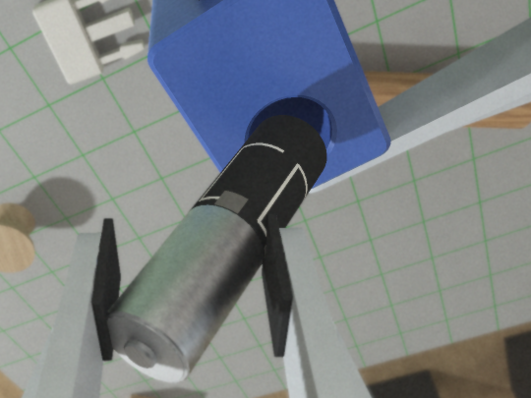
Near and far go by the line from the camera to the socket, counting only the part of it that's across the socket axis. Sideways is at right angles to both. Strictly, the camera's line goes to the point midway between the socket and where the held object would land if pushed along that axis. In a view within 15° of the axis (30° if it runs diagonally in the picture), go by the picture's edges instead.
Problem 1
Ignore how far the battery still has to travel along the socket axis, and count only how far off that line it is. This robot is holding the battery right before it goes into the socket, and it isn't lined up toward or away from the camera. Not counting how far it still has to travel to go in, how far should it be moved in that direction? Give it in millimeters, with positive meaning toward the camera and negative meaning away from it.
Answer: -1.9 mm
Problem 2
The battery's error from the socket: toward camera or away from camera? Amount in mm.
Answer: Toward camera, 1.9 mm.
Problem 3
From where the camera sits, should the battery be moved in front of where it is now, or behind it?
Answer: behind
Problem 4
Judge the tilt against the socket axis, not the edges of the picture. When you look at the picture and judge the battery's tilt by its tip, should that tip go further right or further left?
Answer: The tip should go further left.
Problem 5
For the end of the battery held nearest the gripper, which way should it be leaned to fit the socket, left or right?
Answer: right
